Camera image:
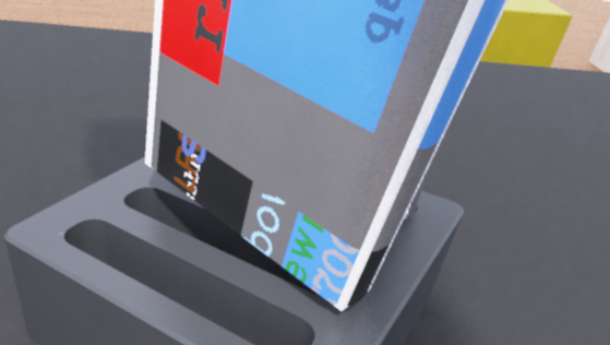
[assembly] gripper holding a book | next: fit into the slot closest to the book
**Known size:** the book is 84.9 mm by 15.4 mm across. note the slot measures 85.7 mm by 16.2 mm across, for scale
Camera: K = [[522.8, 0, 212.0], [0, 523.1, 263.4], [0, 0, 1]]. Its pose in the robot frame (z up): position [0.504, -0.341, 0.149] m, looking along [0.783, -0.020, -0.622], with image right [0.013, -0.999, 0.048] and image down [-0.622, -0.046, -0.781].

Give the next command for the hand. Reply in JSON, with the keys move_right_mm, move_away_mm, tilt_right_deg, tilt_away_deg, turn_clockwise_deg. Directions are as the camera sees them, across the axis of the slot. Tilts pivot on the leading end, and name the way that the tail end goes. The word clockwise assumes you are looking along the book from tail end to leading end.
{"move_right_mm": -4.9, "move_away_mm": 2.9, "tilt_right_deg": -6, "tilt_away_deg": 3, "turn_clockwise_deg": -11}
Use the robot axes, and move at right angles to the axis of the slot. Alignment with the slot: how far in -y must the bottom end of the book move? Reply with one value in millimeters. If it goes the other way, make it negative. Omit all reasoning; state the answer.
-4.6
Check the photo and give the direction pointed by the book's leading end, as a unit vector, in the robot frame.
[0.06, 0.09, -0.99]
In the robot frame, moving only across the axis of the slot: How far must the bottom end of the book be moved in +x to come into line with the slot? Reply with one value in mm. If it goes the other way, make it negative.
3.3
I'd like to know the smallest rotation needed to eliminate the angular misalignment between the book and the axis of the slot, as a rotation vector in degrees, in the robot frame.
[-5, 3, 0]
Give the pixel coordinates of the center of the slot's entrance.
(230, 236)
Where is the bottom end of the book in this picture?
(247, 221)
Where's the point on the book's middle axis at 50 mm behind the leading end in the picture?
(284, 60)
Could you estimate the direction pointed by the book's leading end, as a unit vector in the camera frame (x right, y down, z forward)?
[-0.14, 0.74, 0.66]
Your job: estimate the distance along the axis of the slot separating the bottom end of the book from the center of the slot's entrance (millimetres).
8.4 mm
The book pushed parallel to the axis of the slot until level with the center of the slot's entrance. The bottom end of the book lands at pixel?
(244, 243)
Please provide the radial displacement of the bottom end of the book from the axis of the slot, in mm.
5.7 mm
